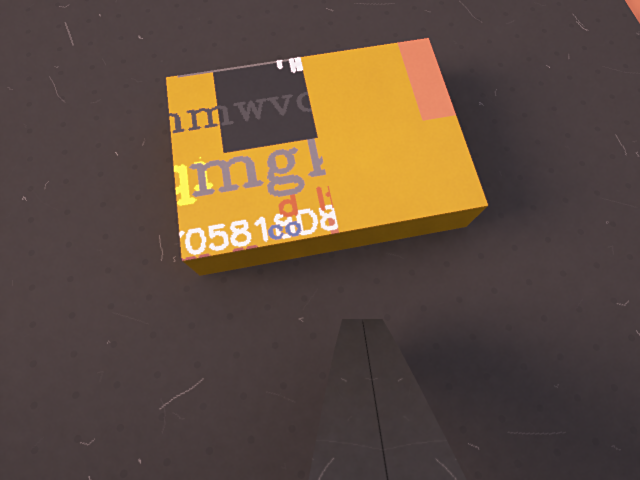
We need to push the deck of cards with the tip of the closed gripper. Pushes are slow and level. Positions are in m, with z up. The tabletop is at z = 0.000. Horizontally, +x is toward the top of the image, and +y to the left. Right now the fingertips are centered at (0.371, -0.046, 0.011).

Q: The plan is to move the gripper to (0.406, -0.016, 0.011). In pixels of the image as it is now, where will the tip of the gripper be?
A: (252, 217)

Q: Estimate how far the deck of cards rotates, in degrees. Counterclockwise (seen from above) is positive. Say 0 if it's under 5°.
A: -18
